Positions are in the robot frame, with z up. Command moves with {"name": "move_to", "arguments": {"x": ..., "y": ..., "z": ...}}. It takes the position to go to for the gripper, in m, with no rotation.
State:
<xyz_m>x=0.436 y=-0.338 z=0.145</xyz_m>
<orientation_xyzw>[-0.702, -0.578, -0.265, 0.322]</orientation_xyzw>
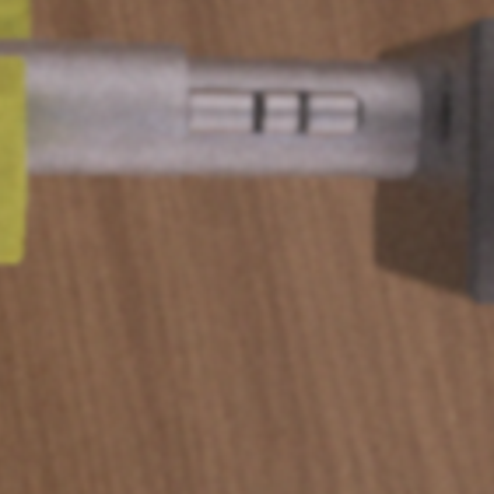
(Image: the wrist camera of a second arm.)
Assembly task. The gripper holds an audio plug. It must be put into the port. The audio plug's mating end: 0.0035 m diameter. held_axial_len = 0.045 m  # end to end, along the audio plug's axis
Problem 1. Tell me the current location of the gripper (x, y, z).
x=0.436 y=-0.338 z=0.145
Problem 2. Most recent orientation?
[-0.702, -0.578, -0.265, 0.322]
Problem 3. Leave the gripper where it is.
{"name": "move_to", "arguments": {"x": 0.436, "y": -0.338, "z": 0.145}}
